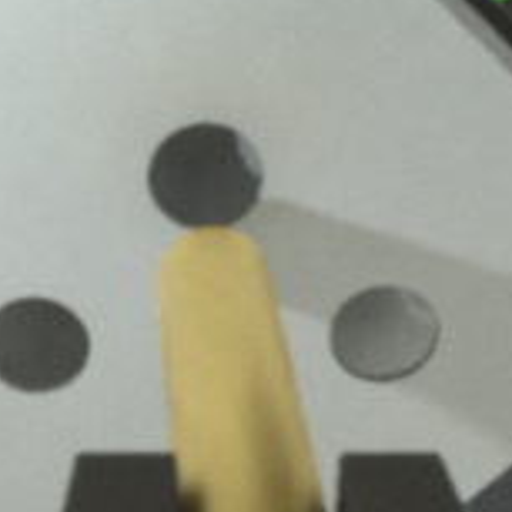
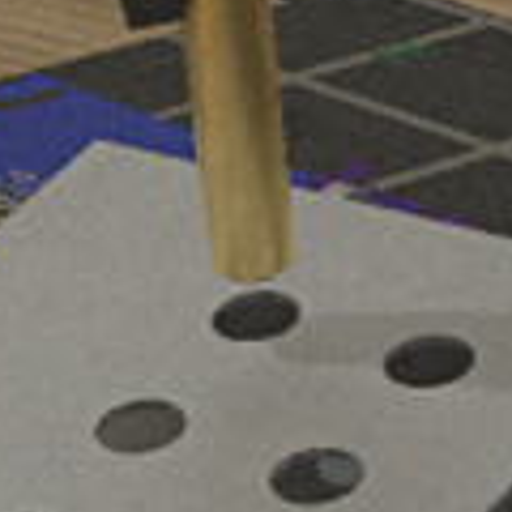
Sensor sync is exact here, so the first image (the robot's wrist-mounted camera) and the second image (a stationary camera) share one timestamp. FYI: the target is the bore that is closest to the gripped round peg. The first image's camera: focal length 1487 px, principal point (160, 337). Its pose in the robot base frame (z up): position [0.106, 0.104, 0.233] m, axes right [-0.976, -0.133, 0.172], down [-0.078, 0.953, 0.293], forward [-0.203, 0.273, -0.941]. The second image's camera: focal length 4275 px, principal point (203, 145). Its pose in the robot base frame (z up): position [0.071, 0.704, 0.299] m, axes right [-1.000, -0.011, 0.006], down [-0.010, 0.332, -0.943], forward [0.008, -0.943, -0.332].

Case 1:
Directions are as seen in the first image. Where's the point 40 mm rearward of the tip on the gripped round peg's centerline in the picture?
(244, 482)

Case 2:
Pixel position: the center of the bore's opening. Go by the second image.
(256, 316)

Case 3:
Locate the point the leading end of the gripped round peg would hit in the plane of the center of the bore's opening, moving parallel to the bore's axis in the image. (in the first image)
(207, 226)

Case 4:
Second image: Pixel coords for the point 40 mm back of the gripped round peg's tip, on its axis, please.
(226, 19)

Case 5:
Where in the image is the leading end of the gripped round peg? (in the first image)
(210, 274)

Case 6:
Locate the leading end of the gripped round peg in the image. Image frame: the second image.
(253, 265)

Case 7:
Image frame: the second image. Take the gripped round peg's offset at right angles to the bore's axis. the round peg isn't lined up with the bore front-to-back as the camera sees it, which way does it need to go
back, away from the camera

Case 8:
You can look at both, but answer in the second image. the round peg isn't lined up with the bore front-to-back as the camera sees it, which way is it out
forward, toward the camera

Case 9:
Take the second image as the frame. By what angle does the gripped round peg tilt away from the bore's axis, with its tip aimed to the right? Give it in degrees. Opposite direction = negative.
-2

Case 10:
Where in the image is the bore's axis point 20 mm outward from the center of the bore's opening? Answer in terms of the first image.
(210, 252)

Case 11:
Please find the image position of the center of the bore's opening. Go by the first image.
(205, 177)

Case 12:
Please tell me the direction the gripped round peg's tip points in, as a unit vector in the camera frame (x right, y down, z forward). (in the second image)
[0.10, 0.85, 0.51]

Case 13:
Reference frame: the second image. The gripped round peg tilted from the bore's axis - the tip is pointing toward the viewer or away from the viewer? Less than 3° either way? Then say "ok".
ok

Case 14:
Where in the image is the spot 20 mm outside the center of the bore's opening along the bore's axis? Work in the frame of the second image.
(237, 199)

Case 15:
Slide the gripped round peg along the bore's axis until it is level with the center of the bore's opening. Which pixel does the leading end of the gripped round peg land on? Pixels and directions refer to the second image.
(264, 337)

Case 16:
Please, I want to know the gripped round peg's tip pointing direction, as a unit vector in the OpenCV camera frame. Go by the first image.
[-0.04, -0.47, 0.88]

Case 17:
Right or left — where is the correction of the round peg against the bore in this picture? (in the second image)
Left

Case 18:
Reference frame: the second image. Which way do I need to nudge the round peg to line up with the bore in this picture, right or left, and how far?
Left, 1 mm
